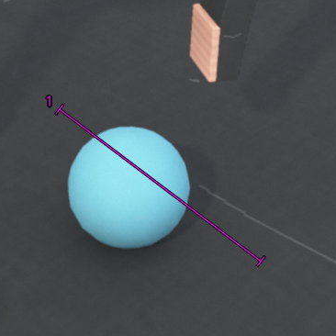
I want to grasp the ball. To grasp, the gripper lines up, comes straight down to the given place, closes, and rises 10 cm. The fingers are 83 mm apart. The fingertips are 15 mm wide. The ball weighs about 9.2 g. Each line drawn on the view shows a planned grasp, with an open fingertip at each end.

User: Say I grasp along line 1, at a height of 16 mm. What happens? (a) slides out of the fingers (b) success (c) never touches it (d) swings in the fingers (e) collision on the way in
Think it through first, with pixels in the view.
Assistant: Open fingertips: [59, 109] and [260, 261]
Way in: clear.
The fingers overlap it by 14 mm from their tips.
Width at the pads: 30 mm
Once gripped, the pads press on it about 10° from head-on.
Weight: about 9.2 g
Center of mass: [128, 187], 6 mm horizontally from the middle of where it's gripped
The pads can hold that.
Answer: b
